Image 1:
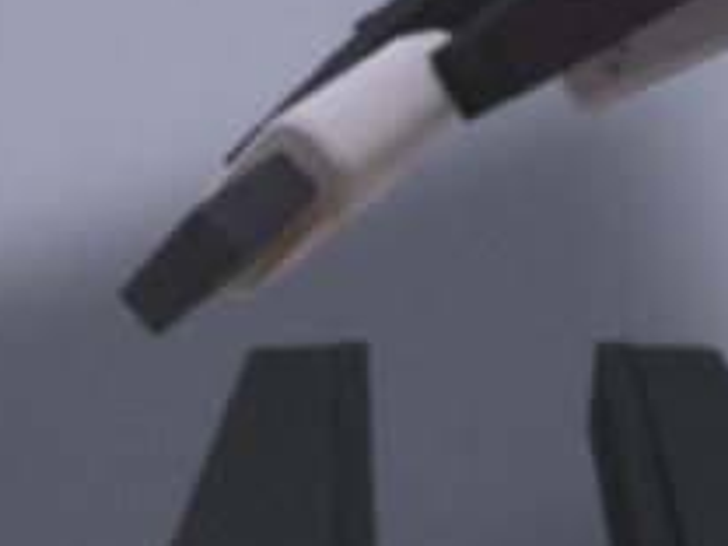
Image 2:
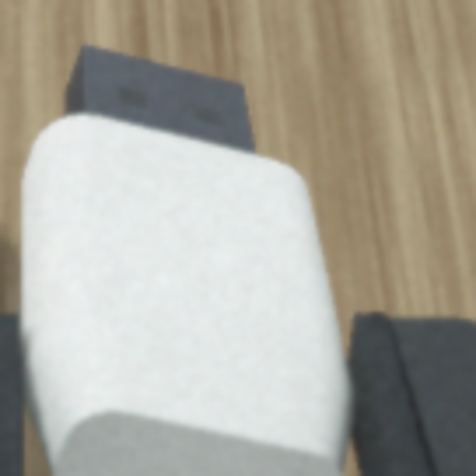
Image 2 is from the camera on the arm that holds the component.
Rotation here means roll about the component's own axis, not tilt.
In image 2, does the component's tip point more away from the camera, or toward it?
Away
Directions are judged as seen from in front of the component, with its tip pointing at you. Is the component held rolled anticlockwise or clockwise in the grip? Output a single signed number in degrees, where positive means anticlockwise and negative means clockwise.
16
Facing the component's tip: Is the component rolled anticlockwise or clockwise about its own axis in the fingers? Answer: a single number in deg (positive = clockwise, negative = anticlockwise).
-16
